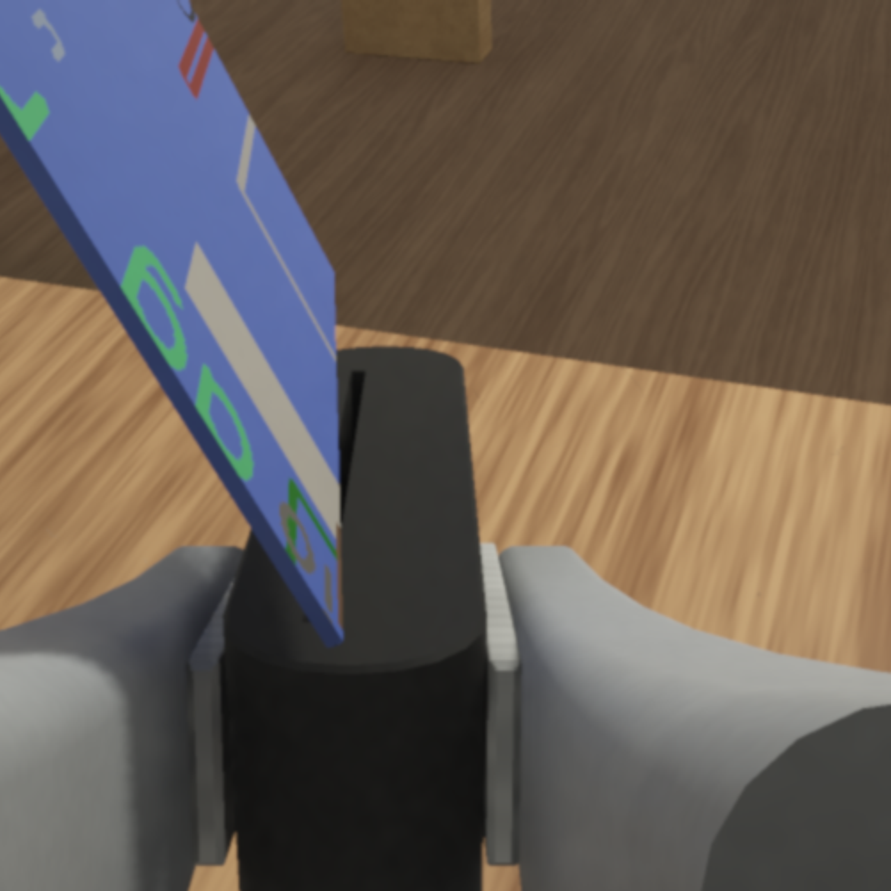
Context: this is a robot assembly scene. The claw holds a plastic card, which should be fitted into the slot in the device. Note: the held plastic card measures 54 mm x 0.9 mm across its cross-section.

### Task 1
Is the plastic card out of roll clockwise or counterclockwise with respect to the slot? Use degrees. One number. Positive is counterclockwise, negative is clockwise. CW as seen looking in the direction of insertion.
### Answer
1.9
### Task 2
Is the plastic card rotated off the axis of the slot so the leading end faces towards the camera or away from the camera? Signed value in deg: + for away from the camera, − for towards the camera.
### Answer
8.7
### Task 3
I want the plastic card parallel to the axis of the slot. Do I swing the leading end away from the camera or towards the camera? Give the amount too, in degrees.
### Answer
towards, 8.7°
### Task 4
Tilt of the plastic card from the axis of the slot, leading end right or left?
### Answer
right
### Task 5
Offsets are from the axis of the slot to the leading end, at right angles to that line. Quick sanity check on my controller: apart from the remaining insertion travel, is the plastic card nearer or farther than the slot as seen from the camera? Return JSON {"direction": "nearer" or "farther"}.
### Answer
{"direction": "nearer"}
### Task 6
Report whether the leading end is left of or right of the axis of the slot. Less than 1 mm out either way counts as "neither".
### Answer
neither
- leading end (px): [332, 415]
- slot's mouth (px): [341, 466]
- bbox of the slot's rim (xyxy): [303, 373, 365, 615]
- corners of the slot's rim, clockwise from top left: [350, 373], [365, 373], [327, 615], [303, 615]
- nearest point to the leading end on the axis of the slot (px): [339, 377]
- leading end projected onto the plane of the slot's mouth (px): [335, 511]
